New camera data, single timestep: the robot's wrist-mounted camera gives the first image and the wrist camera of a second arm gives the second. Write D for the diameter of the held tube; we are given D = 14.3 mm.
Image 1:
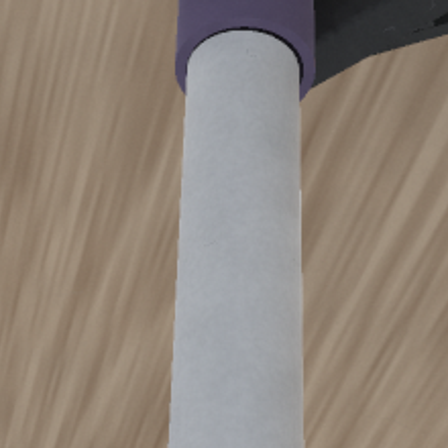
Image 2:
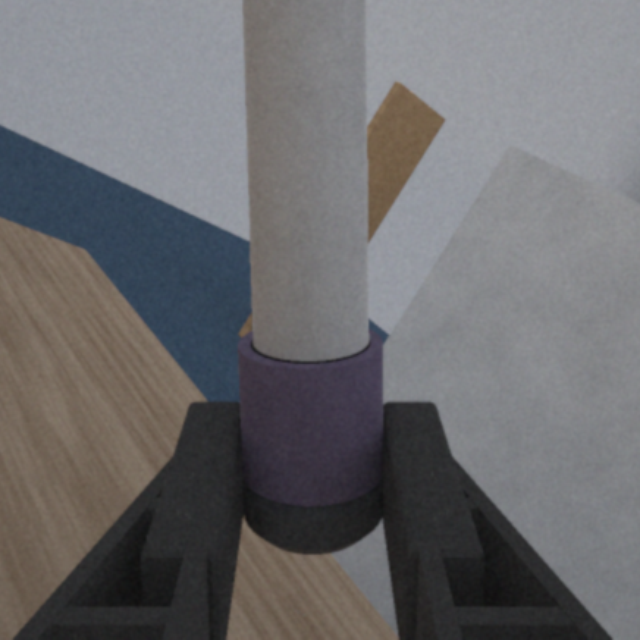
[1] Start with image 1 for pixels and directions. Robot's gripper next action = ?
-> It's lined up and straight, so push it straight in.

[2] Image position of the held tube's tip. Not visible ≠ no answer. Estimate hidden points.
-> (243, 73)

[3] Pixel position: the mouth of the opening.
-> (245, 71)

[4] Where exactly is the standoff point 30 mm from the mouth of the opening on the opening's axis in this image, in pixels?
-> (241, 267)

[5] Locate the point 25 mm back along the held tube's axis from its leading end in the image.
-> (240, 234)

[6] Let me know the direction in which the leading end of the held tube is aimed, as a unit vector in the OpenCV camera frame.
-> [0.01, -0.89, 0.46]

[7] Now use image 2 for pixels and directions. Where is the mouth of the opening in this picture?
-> (310, 342)

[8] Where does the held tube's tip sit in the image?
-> (311, 340)

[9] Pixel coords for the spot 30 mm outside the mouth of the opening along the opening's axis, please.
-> (305, 97)

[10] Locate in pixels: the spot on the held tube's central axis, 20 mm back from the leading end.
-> (307, 179)

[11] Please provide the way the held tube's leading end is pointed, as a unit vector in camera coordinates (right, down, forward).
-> [0.02, 0.99, 0.16]

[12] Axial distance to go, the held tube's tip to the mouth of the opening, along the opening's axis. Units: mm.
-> 0 mm

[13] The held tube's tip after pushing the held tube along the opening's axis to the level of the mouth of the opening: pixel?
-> (311, 341)

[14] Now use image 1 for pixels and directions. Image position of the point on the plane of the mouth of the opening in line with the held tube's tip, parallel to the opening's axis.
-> (243, 72)
